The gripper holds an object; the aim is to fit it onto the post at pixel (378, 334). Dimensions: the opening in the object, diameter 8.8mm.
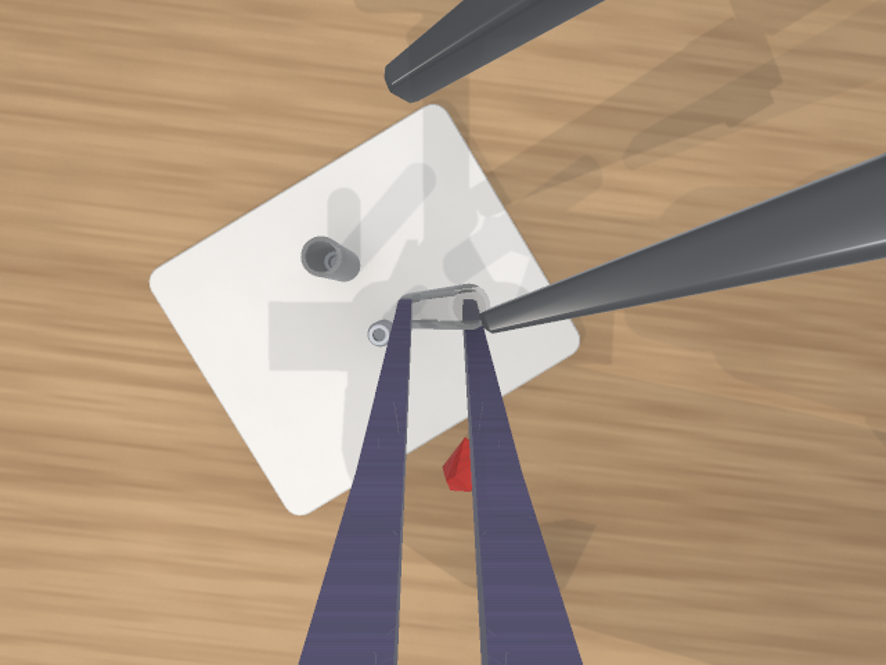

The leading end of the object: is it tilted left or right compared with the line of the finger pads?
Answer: left
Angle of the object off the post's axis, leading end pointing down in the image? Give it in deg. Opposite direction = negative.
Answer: 2
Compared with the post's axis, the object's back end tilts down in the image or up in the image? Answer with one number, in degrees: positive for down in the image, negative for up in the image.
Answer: -2
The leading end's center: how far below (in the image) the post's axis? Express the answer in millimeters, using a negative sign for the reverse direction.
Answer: -7.7
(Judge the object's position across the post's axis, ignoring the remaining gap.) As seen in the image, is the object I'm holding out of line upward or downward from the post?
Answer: upward
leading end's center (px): x=412, y=310
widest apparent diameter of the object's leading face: 36 px
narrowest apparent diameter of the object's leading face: 34 px
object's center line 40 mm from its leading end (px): x=461, y=307
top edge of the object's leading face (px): x=411, y=292
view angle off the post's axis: 6°
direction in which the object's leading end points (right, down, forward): [-0.36, 0.01, 0.93]
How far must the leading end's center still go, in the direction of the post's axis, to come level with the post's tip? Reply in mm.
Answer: Hard to tell when looking along the axis: probably 0 to 11 mm. A side view would settle it.
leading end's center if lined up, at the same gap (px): x=378, y=335
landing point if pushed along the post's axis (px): x=412, y=310
